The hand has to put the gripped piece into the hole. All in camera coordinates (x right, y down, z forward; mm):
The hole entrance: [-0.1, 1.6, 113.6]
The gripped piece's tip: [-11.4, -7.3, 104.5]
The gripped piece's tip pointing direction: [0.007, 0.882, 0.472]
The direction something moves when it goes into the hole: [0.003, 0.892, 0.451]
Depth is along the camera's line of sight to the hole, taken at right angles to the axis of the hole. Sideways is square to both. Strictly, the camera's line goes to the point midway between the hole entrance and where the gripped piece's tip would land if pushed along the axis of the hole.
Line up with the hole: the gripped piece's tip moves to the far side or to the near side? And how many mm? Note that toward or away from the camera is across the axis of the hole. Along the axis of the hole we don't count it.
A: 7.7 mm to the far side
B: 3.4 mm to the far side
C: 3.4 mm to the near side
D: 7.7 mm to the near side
B
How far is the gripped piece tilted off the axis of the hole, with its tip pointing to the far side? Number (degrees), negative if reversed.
1
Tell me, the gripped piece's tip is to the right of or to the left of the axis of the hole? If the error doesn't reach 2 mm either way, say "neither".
Left
